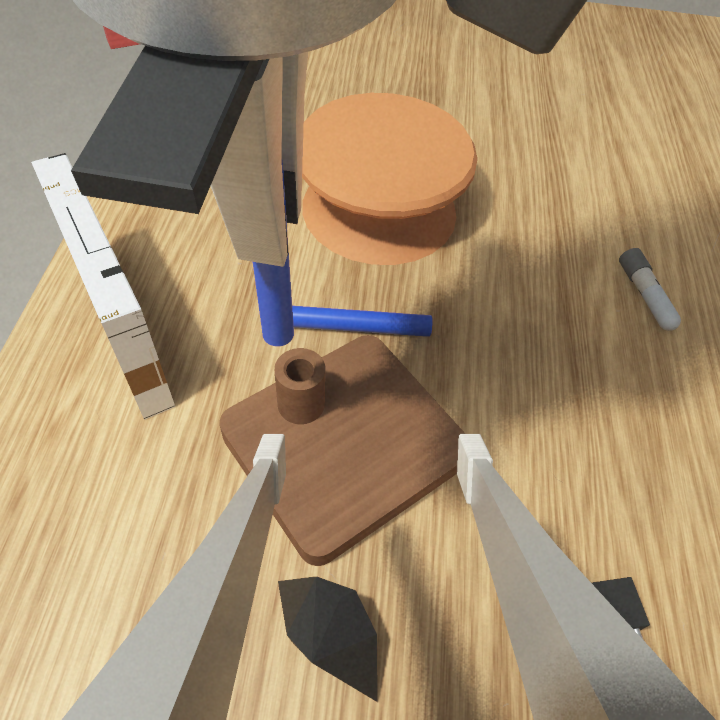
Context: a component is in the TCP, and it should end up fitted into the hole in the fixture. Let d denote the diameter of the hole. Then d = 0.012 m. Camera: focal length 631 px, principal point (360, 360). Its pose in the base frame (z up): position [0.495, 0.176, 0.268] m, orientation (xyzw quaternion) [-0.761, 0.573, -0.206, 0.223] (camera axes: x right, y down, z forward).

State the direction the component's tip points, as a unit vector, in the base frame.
[0.02, -0.01, -1.00]
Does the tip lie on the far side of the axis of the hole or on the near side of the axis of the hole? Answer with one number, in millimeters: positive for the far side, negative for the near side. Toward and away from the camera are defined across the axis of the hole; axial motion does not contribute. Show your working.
Tip at (278, 333), hole at (299, 368)
Gap along the axis ≈ 41.4 mm
Pushed straight in, it lands at (283, 393)
Its miss has a component of 24.3 px to the near side
Scale that way ≈ 1.96 px/mm
Offset = 24.3 / 1.96 = 12.4 mm
Final answer: -12.4
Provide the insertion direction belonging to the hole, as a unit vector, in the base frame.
[0.00, 0.00, -1.00]
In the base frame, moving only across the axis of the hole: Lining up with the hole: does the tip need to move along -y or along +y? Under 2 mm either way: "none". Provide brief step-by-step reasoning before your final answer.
Move right ≈ 7.7 mm, along [0.36, -0.93, 0.00]
Move to the far side ≈ 12.4 mm, along [0.93, 0.36, 0.00]
y: 7.7 × -0.93 + 12.4 × 0.36 = -2.7 mm
Final answer: -y
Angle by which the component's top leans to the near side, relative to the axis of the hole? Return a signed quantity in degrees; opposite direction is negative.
1
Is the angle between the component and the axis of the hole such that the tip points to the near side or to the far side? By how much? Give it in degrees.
1° to the far side
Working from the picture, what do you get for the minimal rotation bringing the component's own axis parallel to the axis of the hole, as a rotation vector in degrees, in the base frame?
[0, 1, 0]
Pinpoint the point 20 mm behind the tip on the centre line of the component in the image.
(274, 298)
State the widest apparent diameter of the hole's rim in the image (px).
28
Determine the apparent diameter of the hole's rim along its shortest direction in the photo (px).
23
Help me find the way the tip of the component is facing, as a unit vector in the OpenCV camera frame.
[-0.05, 0.56, 0.83]
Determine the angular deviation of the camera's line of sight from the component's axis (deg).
37
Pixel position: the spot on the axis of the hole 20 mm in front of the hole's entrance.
(299, 340)
